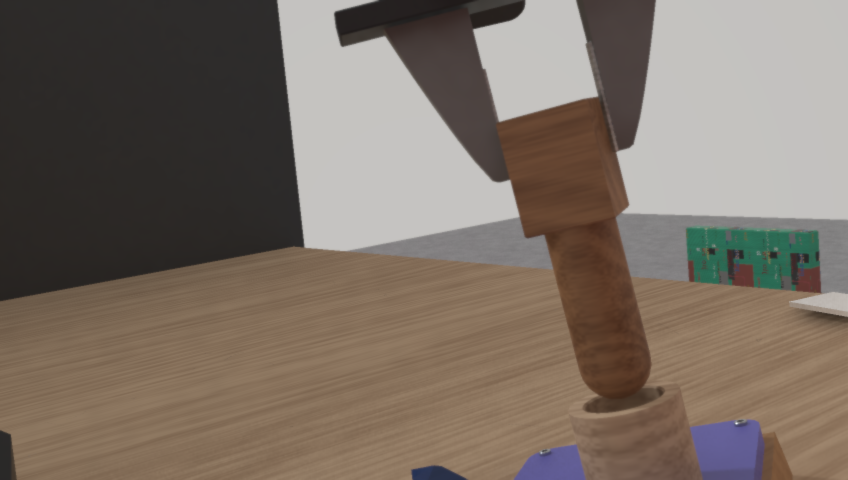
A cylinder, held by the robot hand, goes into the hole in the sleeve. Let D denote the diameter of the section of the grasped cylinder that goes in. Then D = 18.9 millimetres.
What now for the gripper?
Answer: It's lined up and straight, so push it straight in.
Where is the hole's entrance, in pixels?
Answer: [623, 398]
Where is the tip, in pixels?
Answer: [623, 396]
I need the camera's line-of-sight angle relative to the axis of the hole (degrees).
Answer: 75
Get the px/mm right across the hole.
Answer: 3.8
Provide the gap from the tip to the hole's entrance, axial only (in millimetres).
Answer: 1
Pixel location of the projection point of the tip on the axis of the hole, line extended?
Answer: [622, 396]
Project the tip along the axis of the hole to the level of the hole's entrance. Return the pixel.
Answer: [623, 399]
